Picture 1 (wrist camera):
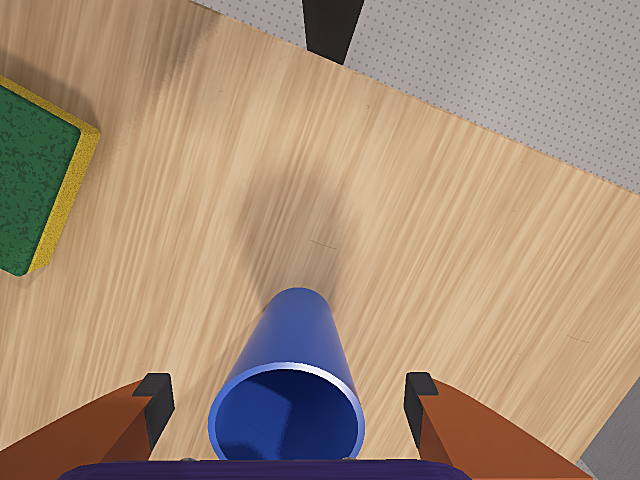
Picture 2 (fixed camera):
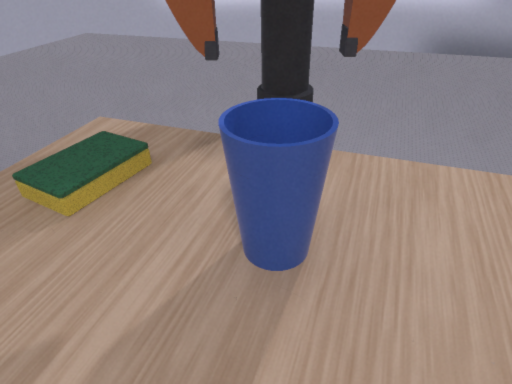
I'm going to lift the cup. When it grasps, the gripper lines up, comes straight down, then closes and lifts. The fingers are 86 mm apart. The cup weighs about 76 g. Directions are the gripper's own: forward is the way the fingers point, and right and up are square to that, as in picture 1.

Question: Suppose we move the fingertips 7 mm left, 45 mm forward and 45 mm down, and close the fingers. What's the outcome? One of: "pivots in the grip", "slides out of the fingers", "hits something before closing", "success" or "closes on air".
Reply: success

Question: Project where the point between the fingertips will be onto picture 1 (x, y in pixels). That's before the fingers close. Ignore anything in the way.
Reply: [284, 403]

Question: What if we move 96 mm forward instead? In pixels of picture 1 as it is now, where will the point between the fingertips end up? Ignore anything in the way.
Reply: [300, 287]

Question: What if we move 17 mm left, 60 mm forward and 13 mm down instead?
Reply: [266, 335]

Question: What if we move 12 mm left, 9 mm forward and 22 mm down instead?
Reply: [262, 419]

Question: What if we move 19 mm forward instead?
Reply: [292, 359]
